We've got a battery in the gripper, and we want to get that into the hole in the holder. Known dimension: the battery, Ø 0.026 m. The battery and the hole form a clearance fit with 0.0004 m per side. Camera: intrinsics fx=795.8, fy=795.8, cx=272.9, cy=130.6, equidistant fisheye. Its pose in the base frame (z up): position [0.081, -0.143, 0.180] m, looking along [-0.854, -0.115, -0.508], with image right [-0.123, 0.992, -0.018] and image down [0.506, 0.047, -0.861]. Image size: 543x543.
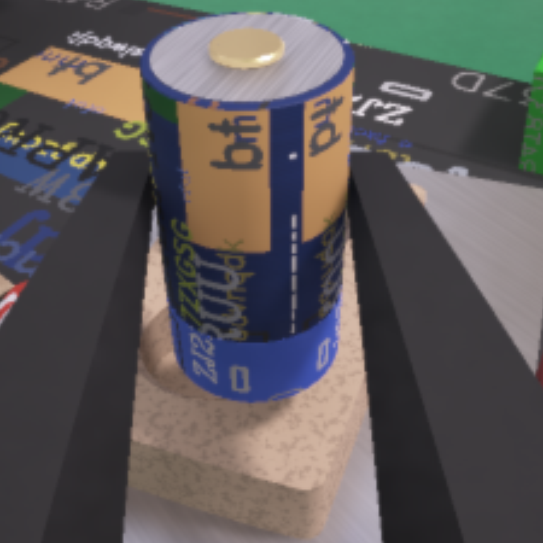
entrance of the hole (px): (214, 334)
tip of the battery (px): (255, 339)
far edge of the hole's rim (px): (212, 284)
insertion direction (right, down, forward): [0.02, 0.86, 0.51]
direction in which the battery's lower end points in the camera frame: [0.01, 0.84, 0.54]
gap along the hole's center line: 9.4 mm
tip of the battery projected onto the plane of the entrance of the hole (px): (257, 378)

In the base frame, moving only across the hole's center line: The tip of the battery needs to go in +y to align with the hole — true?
no

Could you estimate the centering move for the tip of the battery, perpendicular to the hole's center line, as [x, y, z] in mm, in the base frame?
[-9.6, -9.0, 0.0]

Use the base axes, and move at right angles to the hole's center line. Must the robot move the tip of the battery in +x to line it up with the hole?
no

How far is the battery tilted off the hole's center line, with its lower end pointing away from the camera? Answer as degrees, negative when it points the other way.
2

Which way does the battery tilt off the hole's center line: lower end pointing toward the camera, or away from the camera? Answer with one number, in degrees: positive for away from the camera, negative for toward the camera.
2

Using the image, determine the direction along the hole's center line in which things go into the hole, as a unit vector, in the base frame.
[0.00, 0.00, -1.00]

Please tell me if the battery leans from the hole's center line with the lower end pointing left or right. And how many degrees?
0°

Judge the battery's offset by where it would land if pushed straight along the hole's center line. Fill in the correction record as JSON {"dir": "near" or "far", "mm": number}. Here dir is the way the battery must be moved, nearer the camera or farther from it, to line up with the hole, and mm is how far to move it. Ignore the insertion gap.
{"dir": "far", "mm": 11.3}
